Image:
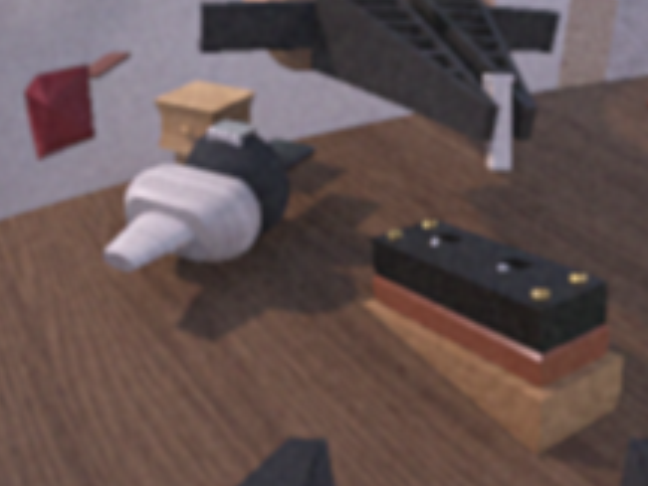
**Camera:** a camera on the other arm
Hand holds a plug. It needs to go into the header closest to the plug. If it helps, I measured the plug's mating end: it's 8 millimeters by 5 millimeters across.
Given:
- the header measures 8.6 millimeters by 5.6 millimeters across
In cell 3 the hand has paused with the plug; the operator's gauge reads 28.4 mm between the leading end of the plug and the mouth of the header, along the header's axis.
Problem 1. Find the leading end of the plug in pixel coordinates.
(499, 168)

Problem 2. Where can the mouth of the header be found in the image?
(517, 263)

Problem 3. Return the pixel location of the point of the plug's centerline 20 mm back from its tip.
(499, 92)

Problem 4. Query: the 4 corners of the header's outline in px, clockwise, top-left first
(499, 262), (514, 256), (535, 264), (520, 270)

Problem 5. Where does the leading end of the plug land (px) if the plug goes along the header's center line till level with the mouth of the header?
(502, 269)
